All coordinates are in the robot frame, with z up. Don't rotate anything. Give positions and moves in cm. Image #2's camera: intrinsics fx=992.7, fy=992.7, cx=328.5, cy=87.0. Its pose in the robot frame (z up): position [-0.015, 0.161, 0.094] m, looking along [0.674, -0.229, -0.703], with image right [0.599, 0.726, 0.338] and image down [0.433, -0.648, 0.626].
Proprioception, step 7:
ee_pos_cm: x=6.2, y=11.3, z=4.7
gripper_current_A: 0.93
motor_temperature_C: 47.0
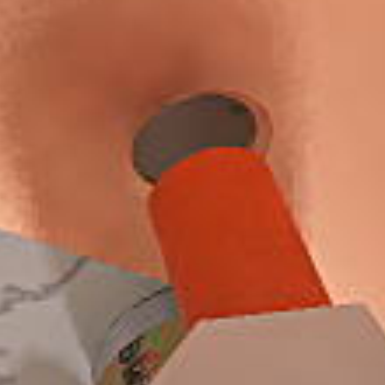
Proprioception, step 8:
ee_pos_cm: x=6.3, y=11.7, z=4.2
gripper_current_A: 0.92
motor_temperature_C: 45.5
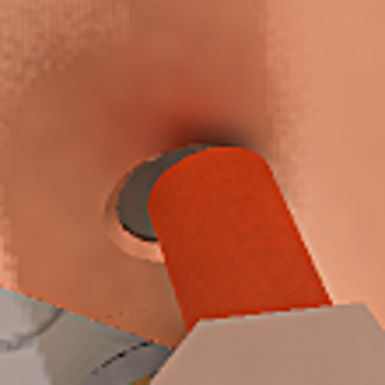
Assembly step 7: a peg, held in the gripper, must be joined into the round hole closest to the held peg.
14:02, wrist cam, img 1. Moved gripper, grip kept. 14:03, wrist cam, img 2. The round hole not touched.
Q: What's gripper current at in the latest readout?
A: 0.92 A
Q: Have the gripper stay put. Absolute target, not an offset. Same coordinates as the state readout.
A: x=6.3, y=11.7, z=4.2
